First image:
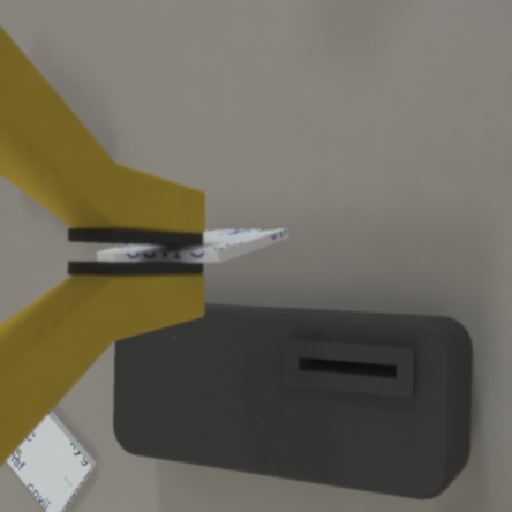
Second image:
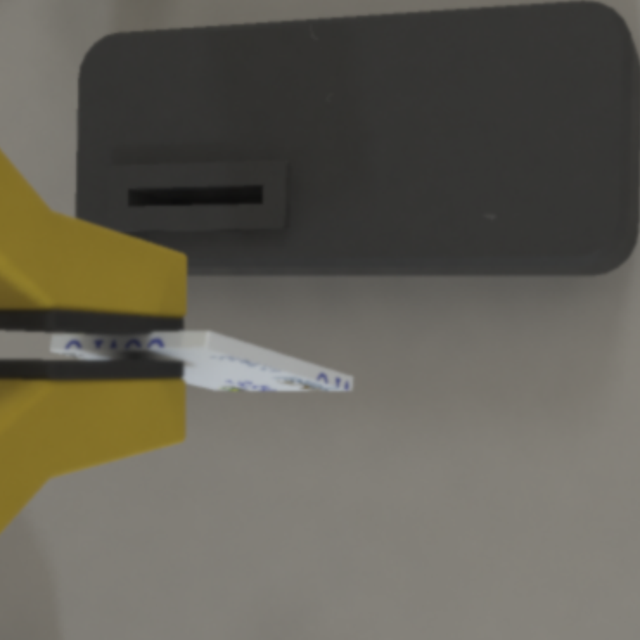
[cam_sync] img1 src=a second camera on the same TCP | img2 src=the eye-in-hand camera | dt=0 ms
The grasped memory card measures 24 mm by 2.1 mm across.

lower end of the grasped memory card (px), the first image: (238, 234)
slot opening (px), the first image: (346, 367)
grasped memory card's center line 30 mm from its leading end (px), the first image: (162, 255)
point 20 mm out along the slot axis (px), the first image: (303, 382)
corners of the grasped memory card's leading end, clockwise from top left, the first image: (189, 230), (288, 228), (288, 237), (190, 239)
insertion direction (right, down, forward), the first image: [0.33, 0.00, 0.94]
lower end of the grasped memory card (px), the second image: (283, 384)
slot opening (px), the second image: (194, 196)
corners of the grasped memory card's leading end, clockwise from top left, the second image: (218, 377), (354, 377), (352, 391), (217, 390)
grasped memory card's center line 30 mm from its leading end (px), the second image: (137, 344)
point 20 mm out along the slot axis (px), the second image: (117, 172)
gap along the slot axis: 11.0 mm
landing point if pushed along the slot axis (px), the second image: (315, 382)
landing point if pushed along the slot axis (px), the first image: (265, 236)
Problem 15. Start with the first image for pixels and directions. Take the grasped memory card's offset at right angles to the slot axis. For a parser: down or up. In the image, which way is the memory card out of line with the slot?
up
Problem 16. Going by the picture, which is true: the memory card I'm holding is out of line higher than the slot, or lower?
higher
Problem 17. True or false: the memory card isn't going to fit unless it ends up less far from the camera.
True
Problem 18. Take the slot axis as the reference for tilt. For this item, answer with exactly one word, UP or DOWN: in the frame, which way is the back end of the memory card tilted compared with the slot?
DOWN
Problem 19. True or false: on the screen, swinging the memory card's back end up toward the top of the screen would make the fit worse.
False
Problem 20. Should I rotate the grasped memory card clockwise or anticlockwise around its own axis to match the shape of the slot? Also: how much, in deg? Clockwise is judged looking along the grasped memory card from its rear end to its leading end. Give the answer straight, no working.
clockwise, 1 deg
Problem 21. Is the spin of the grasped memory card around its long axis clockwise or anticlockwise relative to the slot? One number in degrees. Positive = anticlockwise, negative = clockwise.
1
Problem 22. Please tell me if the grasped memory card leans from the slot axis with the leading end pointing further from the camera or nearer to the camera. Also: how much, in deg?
further, 7 deg
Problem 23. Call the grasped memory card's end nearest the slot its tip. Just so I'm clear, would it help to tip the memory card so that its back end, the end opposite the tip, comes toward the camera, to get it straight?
No
